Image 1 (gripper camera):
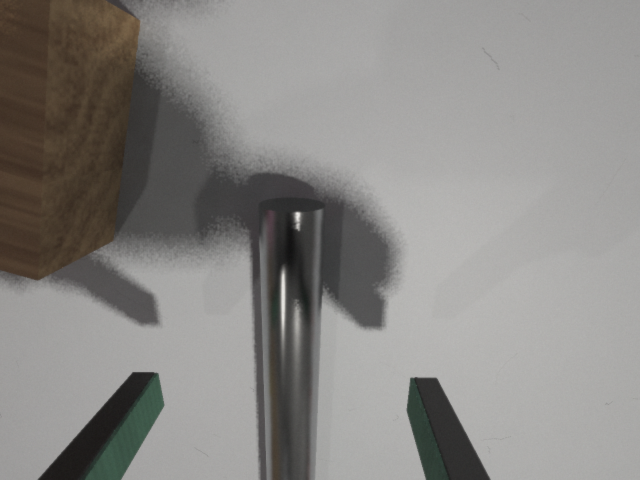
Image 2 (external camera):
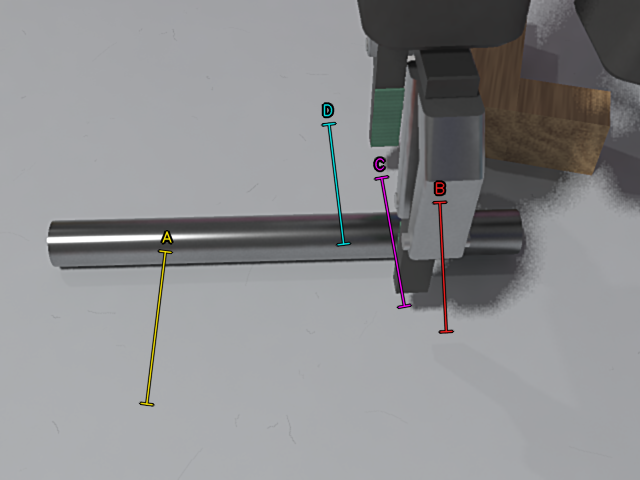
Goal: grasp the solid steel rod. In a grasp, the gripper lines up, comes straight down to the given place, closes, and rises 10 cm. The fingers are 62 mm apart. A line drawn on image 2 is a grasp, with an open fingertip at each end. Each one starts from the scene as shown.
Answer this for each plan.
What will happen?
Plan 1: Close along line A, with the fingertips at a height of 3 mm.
A finger hits the solid steel rod on the way in.
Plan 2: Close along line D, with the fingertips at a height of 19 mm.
The fingers miss it, and close on air.
